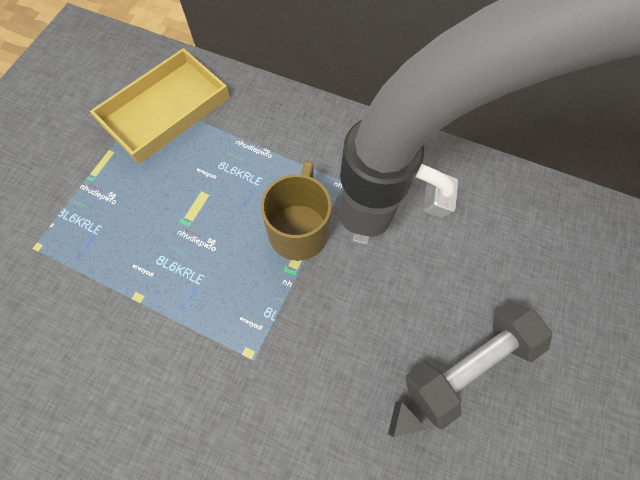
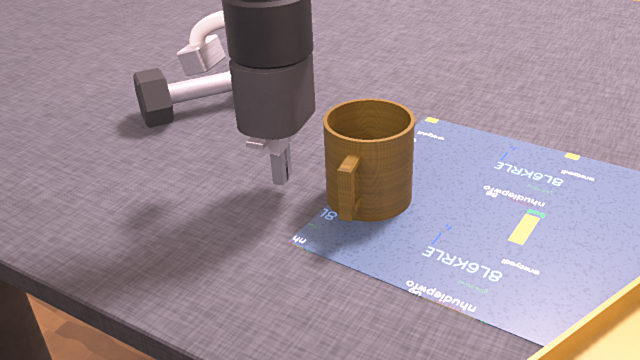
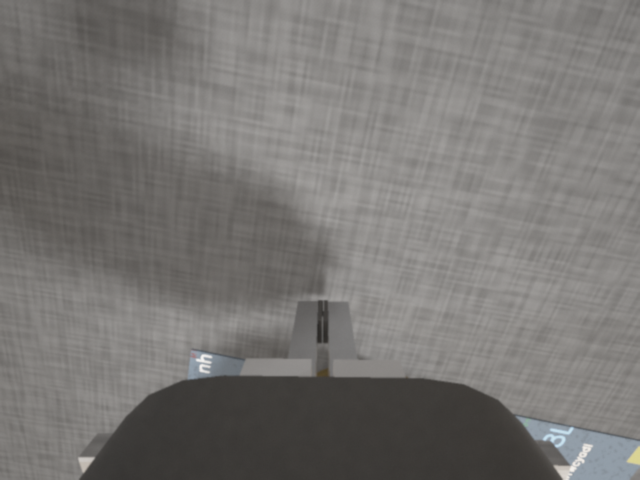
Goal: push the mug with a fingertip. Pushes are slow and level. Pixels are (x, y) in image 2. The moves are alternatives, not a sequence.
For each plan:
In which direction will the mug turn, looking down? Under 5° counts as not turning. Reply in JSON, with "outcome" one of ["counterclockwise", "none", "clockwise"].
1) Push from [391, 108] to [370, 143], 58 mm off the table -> {"outcome": "none"}
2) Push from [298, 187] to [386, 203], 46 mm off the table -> {"outcome": "counterclockwise"}
